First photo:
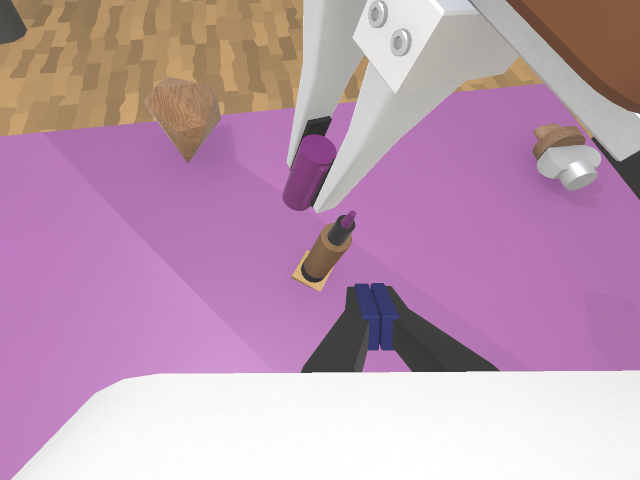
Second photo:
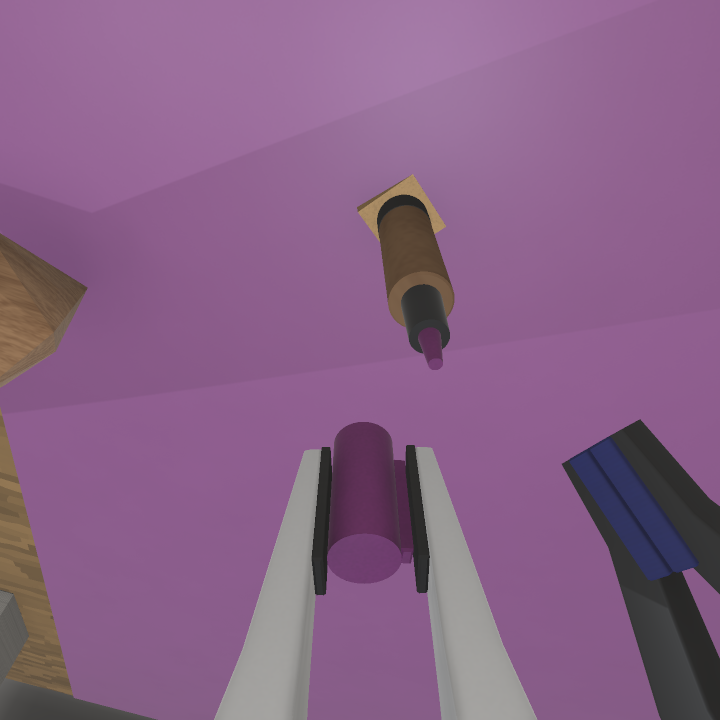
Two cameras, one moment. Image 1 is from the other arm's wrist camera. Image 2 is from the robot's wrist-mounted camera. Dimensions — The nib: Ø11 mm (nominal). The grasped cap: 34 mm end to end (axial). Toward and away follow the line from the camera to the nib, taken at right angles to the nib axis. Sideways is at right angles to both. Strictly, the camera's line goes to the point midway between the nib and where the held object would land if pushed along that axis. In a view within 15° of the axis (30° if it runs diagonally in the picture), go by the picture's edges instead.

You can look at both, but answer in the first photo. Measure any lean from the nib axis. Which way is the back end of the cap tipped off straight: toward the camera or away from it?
The back end is tipped away from the camera.
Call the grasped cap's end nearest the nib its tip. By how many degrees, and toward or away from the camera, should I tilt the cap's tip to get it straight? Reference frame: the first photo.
4.6 degrees, away from the camera.
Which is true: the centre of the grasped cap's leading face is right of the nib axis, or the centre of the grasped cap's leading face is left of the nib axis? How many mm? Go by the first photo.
Left, 26.5 mm
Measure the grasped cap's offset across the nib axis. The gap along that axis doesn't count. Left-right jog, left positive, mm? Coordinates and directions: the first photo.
-26.5 mm
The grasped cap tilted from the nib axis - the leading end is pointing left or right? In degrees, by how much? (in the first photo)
Left, 2.0°
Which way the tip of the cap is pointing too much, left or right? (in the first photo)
It points too much to the left.
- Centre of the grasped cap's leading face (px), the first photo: (297, 198)
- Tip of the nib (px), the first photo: (352, 213)
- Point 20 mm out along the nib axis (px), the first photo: (368, 191)
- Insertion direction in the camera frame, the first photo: [-0.24, 0.40, 0.89]
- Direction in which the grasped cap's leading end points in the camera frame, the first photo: [-0.30, 0.44, 0.85]
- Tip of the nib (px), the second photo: (435, 364)
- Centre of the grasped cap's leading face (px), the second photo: (363, 444)
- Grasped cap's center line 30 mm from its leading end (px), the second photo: (364, 543)
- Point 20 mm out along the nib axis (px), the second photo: (449, 425)
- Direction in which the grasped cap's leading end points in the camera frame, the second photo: [-0.01, -0.52, 0.86]
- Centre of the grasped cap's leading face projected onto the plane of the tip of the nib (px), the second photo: (363, 438)
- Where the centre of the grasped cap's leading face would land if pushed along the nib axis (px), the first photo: (296, 200)
